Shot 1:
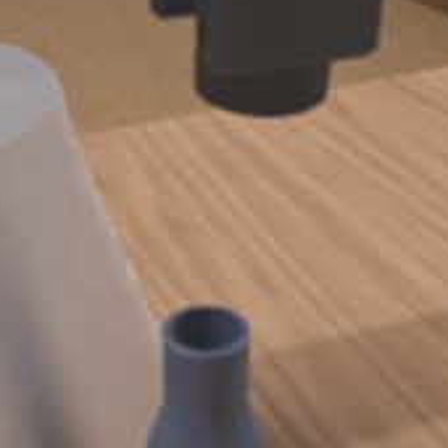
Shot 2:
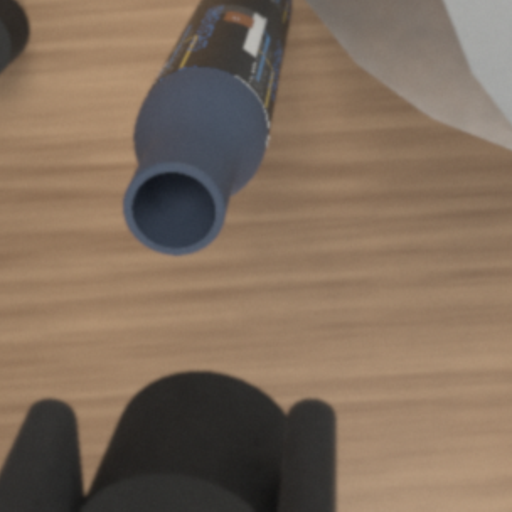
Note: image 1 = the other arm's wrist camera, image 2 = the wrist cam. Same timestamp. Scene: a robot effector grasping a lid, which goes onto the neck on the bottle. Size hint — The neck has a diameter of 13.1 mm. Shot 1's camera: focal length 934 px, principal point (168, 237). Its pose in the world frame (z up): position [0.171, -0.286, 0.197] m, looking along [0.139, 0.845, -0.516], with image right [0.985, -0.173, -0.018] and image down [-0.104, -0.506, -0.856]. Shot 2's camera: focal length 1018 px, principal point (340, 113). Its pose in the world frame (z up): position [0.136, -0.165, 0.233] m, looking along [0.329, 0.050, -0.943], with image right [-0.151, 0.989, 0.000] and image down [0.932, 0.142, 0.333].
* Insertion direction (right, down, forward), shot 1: [0.02, 0.86, 0.52]
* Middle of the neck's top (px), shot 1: (205, 328)
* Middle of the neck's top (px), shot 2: (173, 210)
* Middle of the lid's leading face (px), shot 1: (260, 88)

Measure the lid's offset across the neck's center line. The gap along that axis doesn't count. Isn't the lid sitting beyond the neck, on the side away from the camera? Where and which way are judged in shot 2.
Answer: Yes
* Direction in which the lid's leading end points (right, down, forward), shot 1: [-0.02, 0.82, 0.57]
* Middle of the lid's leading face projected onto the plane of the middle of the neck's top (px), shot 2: (238, 286)
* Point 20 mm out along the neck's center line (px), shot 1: (206, 209)

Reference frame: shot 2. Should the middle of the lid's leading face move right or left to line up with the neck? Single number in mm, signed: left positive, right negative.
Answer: 11

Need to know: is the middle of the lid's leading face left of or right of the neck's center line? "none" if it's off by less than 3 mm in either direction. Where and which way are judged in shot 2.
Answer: Right
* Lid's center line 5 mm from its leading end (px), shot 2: (197, 481)
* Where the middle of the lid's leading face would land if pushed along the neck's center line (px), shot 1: (253, 285)

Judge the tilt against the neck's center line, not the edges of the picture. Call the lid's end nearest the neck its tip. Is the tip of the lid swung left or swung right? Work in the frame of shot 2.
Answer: It's swung right.

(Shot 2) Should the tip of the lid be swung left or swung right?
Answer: It should be swung left.
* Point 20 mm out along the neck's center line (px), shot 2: (145, 288)
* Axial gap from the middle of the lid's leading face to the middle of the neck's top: 33 mm
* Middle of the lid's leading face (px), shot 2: (207, 447)

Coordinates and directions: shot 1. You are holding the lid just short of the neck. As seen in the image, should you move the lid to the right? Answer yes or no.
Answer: No

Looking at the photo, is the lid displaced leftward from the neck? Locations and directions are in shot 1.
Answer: No
